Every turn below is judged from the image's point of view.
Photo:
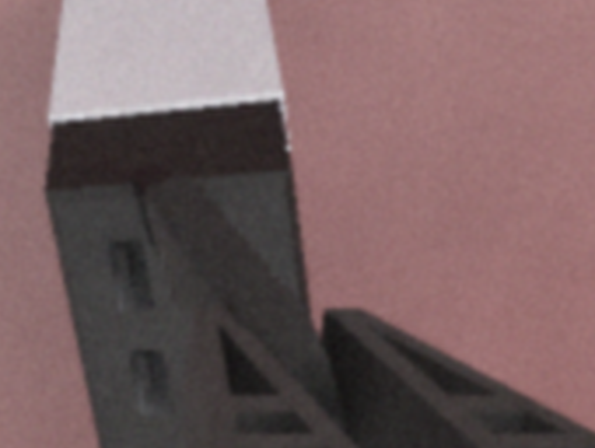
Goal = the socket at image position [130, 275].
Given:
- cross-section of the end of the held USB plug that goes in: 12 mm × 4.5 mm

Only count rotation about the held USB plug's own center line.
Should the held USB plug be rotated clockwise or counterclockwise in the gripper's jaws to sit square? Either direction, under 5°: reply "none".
Clockwise
